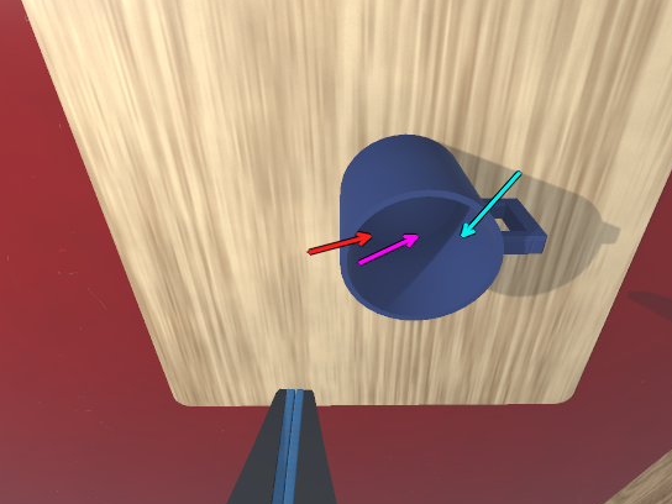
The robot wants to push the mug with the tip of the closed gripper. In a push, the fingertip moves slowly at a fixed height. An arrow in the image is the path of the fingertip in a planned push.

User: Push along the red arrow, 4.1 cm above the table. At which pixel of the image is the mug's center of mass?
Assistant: (417, 216)

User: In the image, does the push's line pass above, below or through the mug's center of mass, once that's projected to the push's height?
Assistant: Through it

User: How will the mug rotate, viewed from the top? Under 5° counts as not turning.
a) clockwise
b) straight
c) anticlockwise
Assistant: b
